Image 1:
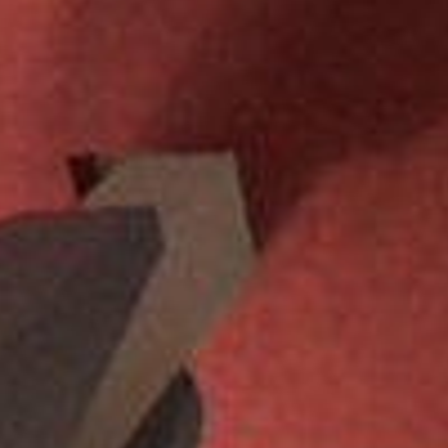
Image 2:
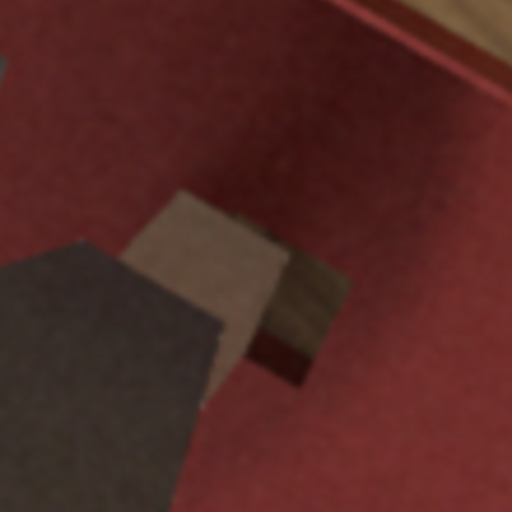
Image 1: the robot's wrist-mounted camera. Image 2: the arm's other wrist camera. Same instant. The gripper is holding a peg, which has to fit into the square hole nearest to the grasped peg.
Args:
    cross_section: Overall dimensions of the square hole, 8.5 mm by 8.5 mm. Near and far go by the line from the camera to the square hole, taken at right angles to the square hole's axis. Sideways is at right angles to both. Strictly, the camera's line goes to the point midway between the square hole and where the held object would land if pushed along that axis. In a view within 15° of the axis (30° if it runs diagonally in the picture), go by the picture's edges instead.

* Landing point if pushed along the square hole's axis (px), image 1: (190, 212)
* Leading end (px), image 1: (189, 213)
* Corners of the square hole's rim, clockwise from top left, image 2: (229, 208), (354, 280), (300, 390), (179, 321)
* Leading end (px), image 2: (213, 272)
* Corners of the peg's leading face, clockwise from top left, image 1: (123, 159), (232, 153), (256, 266), (148, 271)
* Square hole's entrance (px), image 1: (139, 214)
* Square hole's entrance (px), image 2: (265, 301)

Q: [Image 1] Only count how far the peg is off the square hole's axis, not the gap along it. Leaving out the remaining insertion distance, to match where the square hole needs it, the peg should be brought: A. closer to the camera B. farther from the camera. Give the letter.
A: B

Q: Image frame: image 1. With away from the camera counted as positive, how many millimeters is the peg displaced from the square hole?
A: -3 mm
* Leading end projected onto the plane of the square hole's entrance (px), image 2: (214, 271)
